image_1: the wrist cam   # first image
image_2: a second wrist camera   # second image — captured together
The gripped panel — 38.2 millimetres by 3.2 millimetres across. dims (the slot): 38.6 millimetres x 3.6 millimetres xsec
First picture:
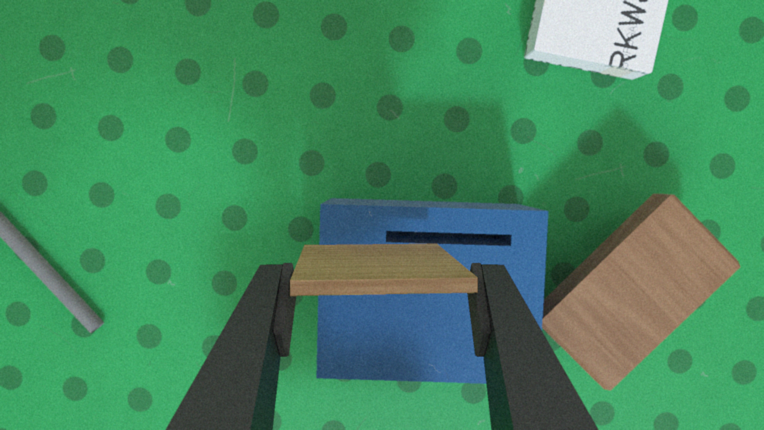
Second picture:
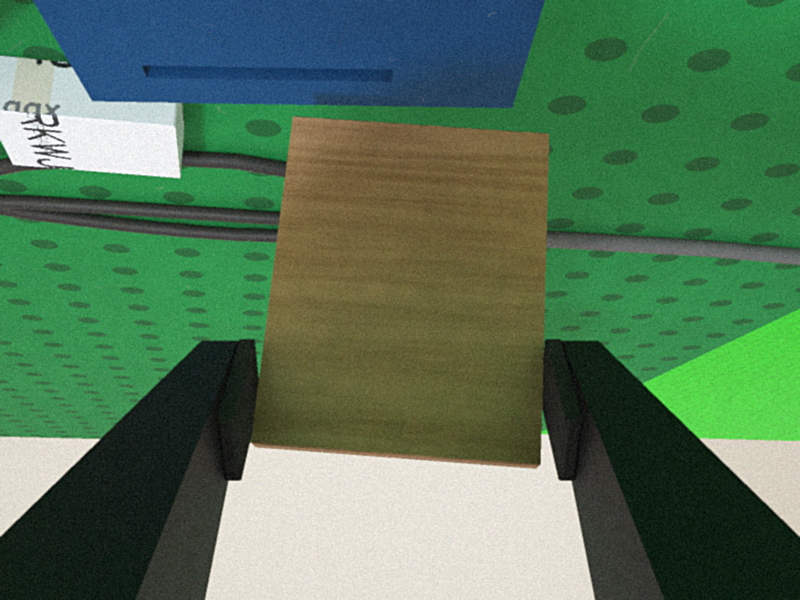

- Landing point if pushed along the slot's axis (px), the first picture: (371, 244)

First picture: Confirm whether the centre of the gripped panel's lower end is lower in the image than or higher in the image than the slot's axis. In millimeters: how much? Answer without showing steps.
Lower, 2.0 mm

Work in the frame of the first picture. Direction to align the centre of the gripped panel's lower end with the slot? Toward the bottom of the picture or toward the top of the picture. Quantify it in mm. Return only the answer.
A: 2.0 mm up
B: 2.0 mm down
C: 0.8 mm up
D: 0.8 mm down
A

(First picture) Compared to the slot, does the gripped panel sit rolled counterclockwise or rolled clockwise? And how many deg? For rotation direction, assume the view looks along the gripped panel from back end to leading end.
Counterclockwise, 2°

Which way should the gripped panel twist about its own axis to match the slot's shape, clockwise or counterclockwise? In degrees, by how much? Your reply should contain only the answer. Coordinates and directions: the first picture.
Clockwise, 2°
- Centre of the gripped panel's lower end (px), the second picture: (420, 129)
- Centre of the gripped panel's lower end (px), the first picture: (371, 249)
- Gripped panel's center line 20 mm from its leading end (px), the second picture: (410, 252)
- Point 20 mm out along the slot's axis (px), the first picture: (457, 246)

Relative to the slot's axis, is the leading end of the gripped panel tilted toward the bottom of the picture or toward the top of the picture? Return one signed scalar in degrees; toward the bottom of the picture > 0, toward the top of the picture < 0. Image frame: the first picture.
-1
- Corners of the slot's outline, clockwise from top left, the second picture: (141, 65), (392, 69), (392, 82), (147, 77)

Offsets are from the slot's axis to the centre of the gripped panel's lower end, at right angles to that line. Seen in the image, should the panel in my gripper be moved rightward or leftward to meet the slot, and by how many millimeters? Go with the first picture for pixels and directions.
Rightward, 23.6 mm
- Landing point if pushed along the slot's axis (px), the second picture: (419, 66)
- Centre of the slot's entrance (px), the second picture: (268, 73)
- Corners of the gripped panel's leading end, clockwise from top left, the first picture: (304, 244), (436, 243), (436, 254), (304, 255)
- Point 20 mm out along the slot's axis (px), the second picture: (263, 191)
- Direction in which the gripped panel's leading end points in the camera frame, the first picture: [-0.08, -0.09, 0.99]
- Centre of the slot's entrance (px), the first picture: (448, 238)
